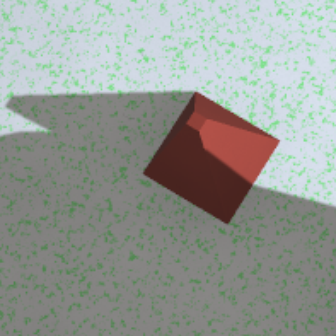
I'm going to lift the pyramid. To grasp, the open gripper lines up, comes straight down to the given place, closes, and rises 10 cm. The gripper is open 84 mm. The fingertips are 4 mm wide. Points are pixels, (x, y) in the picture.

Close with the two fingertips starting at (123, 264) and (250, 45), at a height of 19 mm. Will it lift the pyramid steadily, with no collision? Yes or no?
Yes
